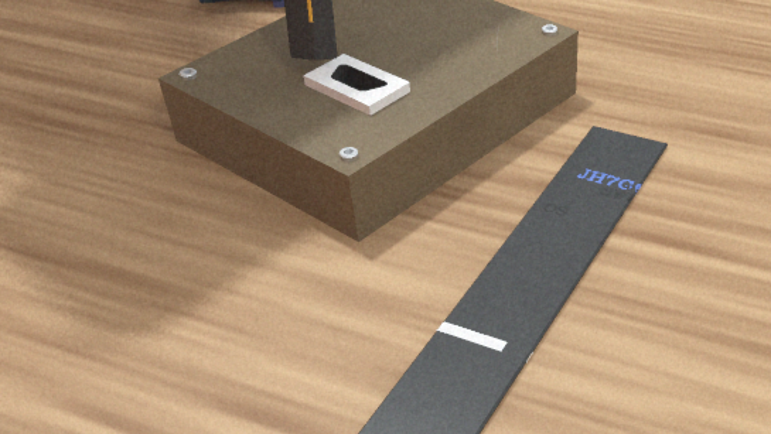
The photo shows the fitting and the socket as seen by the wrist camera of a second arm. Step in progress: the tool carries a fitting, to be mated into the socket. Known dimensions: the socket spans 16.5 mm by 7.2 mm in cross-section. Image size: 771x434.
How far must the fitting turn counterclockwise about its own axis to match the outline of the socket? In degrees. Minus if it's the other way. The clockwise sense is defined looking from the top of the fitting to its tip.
0.3
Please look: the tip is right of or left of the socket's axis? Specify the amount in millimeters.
left, 10.2 mm
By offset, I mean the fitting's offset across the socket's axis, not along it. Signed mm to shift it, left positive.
-10.2 mm
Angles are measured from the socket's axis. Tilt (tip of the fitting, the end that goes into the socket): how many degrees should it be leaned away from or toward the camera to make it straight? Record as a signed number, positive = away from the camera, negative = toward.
19.9°
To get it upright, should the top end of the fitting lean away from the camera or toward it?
toward
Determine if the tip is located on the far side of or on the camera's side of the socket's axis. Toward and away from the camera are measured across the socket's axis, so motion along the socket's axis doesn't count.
far side
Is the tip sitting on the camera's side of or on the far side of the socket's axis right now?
far side
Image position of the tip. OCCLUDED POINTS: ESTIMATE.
[311, 57]
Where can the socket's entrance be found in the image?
[356, 78]
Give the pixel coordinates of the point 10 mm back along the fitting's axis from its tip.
[306, 15]
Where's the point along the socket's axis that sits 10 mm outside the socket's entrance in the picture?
[350, 41]
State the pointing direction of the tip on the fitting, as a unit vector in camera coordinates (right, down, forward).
[0.03, 0.90, 0.43]
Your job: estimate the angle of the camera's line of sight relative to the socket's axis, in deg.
61.1 deg
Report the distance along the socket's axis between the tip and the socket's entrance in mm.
2.3 mm
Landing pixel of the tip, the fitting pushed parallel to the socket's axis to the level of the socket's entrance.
[312, 66]
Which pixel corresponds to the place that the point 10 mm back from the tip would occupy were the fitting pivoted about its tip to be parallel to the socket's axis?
[304, 19]
